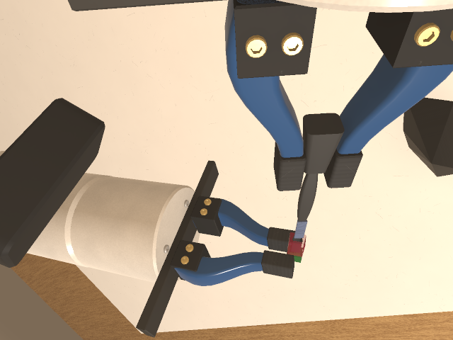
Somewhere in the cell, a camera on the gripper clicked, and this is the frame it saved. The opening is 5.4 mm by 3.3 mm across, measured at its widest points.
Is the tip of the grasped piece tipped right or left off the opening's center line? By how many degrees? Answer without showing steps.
0°
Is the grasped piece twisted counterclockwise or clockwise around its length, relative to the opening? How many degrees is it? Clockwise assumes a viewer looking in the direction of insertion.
Can't tell exactly from this view: somewhere between 8° counterclockwise and 38° counterclockwise. I'd look again from closer, or from another side.
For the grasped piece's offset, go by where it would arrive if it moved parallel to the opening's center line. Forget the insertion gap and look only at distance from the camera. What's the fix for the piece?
Move it away from the camera.
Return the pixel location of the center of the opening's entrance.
(297, 238)
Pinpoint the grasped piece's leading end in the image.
(298, 236)
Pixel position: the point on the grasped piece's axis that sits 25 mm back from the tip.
(304, 209)
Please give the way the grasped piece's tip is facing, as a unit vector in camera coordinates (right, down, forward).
[0.06, 0.64, 0.77]
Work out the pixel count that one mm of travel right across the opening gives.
1.9
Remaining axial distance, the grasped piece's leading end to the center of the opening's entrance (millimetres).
10.7 mm
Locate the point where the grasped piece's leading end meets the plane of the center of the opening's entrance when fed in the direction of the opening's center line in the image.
(296, 245)
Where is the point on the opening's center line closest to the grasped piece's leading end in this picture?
(299, 228)
